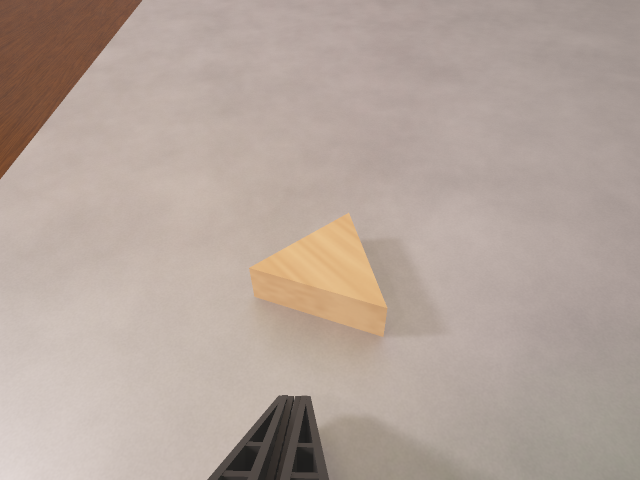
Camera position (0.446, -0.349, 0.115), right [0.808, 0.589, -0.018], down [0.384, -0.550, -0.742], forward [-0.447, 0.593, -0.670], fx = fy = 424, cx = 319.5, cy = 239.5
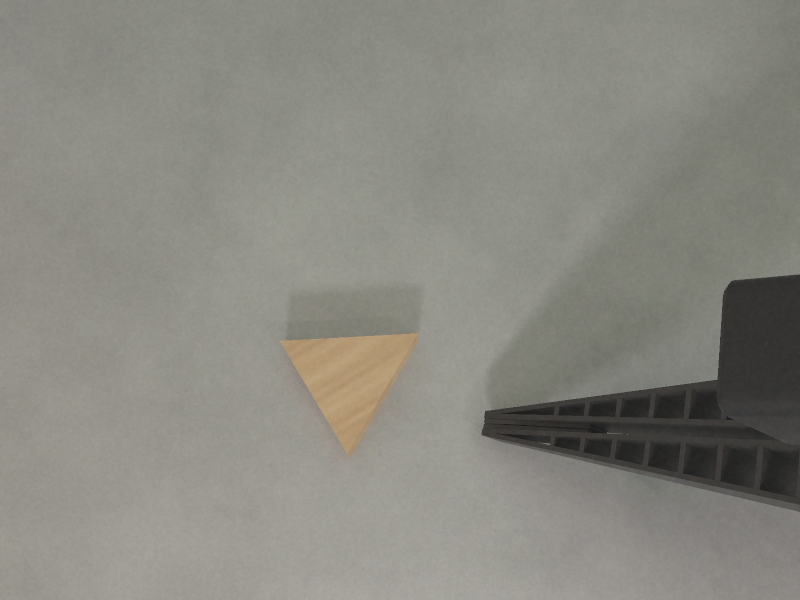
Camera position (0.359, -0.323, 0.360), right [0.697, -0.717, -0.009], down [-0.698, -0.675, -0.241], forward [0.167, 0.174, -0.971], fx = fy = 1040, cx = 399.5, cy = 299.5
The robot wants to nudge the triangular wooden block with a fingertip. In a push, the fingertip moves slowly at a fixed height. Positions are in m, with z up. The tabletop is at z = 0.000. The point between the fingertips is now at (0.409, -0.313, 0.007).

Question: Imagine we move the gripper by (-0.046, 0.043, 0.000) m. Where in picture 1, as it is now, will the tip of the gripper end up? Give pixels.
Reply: (270, 252)

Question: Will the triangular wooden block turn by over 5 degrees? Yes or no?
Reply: Yes
